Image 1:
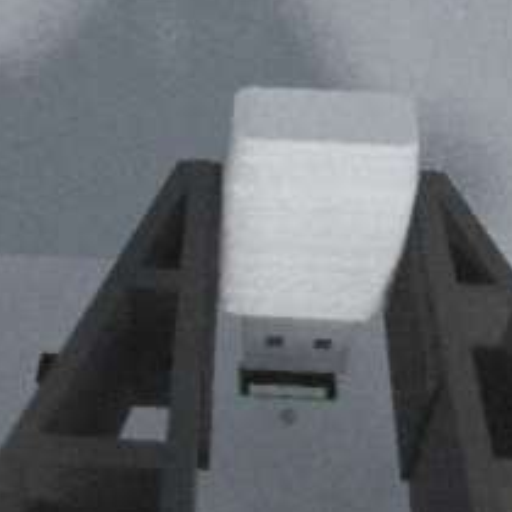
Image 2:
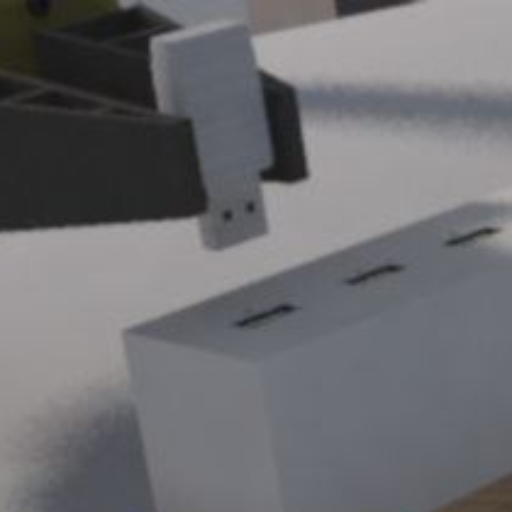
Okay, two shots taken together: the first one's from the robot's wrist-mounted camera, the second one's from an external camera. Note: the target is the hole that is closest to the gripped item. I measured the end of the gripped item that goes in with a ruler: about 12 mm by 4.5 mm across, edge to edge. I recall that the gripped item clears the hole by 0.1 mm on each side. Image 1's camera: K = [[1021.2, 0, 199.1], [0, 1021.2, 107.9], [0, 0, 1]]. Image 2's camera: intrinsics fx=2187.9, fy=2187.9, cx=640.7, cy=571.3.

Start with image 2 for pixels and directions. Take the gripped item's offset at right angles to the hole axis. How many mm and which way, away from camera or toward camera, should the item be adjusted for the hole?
4.5 mm toward the camera.

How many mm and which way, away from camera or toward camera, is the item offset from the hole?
4.5 mm away from the camera.

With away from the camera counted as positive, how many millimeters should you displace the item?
-4.5 mm

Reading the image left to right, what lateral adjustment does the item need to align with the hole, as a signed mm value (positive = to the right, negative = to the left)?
+3.0 mm
